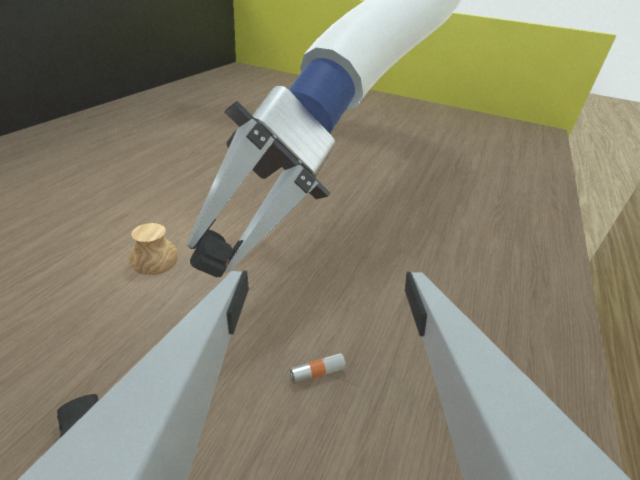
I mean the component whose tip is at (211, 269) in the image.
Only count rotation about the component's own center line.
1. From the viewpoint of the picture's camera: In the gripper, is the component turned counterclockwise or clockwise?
Counterclockwise

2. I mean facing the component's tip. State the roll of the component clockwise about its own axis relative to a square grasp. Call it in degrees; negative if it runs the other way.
-13

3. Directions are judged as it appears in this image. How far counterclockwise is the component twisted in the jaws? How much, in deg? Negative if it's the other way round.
+13
